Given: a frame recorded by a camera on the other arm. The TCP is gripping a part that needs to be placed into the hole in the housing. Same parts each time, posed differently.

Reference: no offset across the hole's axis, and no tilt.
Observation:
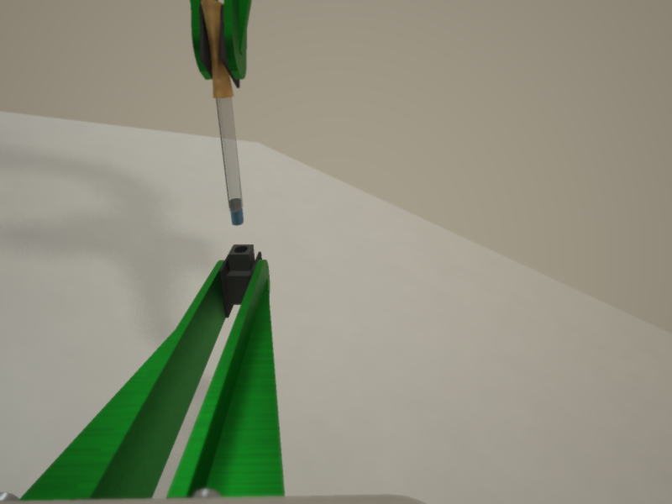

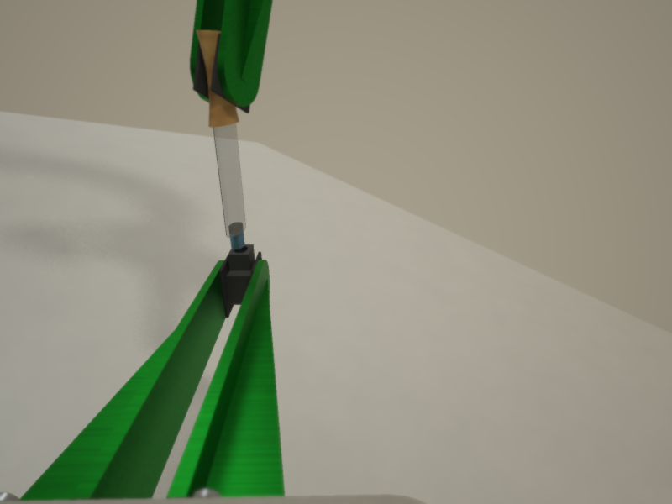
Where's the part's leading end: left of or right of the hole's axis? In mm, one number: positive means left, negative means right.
+1.0
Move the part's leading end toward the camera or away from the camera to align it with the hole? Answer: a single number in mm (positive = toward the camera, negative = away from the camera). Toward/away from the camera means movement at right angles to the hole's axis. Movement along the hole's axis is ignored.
-4.1
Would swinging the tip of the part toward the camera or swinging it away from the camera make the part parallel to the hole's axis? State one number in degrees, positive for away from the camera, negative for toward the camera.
-2

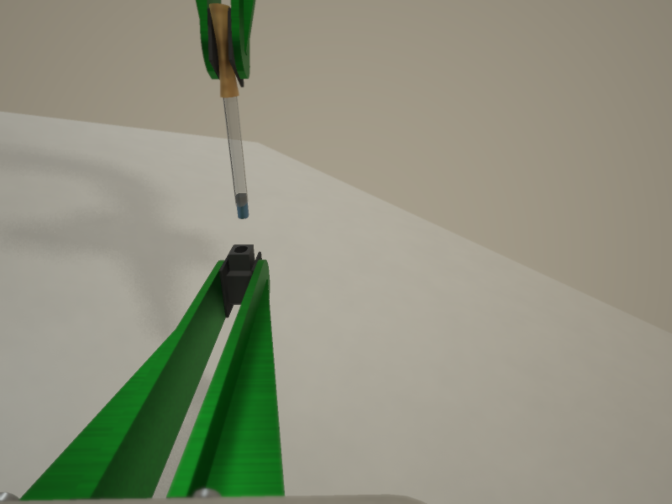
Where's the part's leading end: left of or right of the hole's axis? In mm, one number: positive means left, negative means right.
-2.5
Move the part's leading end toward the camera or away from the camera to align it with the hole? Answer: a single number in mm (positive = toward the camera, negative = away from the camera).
+7.5
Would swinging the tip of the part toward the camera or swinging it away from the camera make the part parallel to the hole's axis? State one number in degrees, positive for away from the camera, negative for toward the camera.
-1

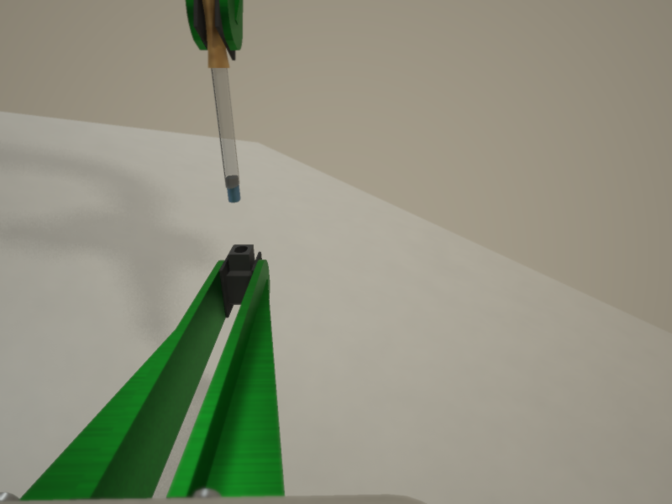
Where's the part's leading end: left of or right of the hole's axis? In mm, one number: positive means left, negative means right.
+0.3
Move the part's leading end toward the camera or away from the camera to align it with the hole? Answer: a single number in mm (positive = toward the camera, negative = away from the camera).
0.0
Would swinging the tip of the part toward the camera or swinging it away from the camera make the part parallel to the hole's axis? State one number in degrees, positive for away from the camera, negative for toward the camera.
0

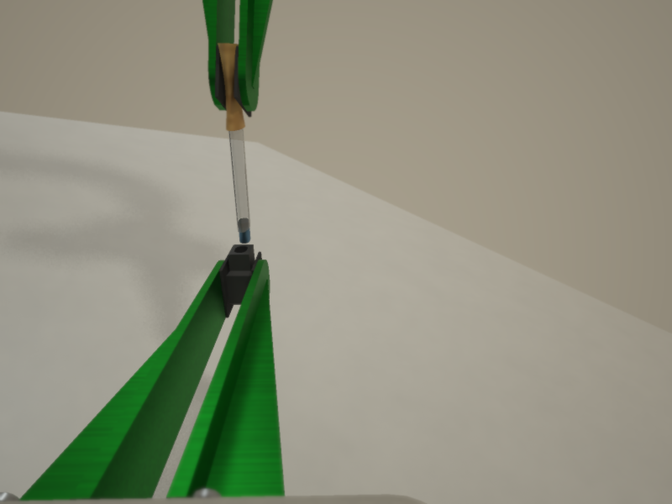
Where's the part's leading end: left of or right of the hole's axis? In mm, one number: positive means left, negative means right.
-2.2
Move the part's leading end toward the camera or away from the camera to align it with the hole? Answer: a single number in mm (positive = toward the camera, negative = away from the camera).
+8.6
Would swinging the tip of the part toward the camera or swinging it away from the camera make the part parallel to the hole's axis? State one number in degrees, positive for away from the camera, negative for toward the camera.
-2

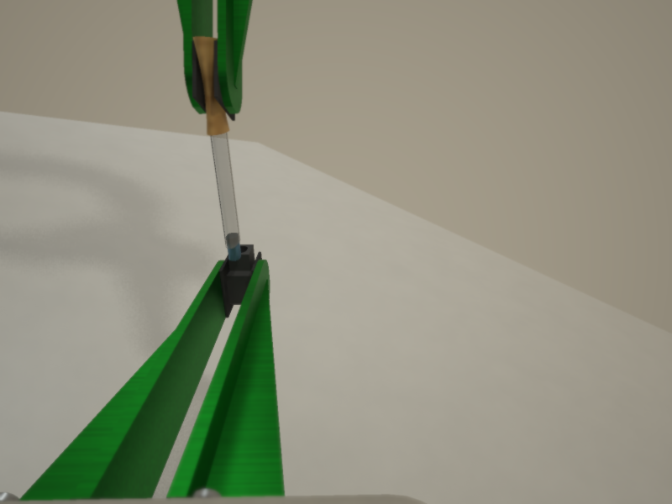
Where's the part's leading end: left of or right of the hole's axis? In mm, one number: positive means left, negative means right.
+2.7
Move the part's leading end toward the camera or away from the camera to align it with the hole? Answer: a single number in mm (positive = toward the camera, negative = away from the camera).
-10.0
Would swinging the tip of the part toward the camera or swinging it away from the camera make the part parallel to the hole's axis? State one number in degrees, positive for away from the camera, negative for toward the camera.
0
